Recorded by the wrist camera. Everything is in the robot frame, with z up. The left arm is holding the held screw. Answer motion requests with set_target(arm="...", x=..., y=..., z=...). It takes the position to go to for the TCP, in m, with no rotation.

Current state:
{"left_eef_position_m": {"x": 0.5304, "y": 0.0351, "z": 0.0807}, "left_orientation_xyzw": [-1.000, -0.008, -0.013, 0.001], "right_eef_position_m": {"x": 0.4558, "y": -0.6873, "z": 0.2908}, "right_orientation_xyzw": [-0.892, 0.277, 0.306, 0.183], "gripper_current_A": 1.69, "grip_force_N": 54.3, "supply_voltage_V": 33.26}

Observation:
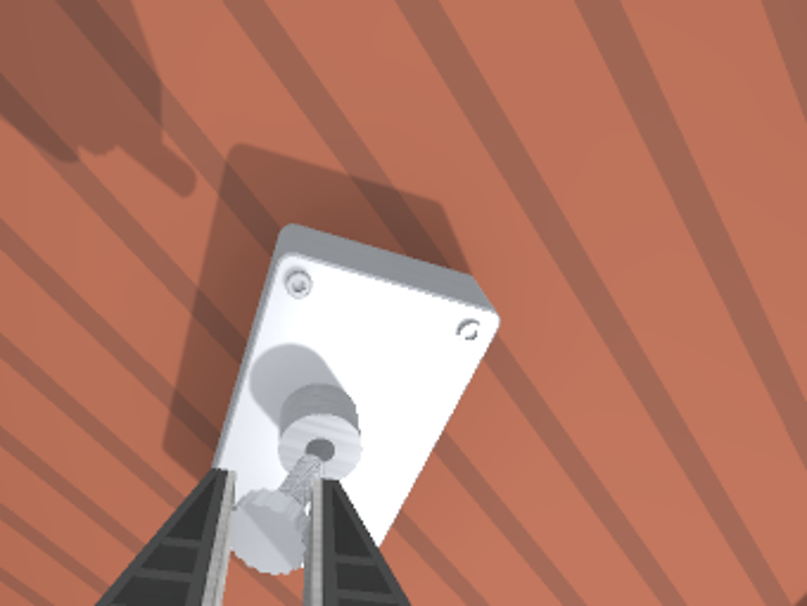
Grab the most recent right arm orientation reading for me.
[-0.892, 0.277, 0.306, 0.183]
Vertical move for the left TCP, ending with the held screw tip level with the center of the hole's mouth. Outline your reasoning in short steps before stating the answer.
Now at {"x": 0.5304, "y": 0.0351, "z": 0.0807}
Move by {"x": 0.0000, "y": 0.0000, "z": -0.0179}
x: 0.5304 + 0.0000 = 0.5304
y: 0.0351 + 0.0000 = 0.0351
z: 0.0807 - 0.0179 = 0.0628
Final answer: set_target(arm="left", x=0.5304, y=0.0351, z=0.0628)
